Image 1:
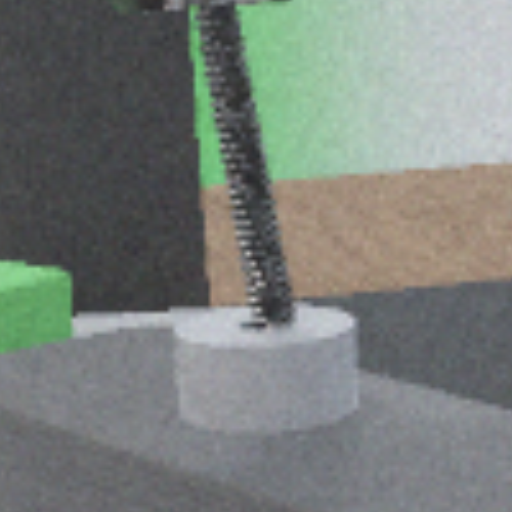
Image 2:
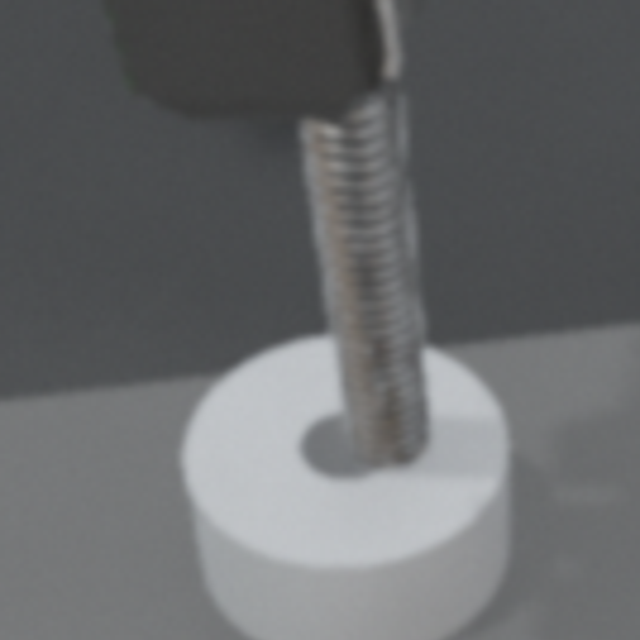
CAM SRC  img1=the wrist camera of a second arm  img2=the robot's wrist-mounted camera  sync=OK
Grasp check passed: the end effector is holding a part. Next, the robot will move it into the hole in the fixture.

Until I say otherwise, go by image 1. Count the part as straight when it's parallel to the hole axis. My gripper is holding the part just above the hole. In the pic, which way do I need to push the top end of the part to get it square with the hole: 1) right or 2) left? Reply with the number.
1
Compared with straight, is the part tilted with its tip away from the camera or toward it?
It's tilted with its tip away from the camera.
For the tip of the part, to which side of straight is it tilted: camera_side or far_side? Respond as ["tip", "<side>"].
["tip", "far_side"]
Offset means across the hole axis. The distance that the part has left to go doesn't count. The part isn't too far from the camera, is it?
No, it isn't.
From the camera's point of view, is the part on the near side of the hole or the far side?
The near side.
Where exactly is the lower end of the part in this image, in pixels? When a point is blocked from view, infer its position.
(275, 325)
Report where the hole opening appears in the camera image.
(265, 325)
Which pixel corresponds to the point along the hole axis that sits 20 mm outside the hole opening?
(257, 136)
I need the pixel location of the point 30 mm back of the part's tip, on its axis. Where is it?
(222, 43)
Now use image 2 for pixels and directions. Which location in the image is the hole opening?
(348, 445)
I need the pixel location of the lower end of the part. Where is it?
(390, 439)
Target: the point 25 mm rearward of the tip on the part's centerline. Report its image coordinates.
(354, 143)
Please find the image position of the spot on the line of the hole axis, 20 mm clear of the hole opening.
(323, 178)
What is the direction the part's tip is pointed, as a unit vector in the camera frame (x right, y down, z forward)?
[-0.09, 0.54, 0.84]
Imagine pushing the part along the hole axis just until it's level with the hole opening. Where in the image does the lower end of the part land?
(390, 445)
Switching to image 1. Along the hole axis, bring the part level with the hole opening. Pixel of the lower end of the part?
(275, 329)
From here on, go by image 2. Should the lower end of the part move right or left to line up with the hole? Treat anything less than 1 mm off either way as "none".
Left
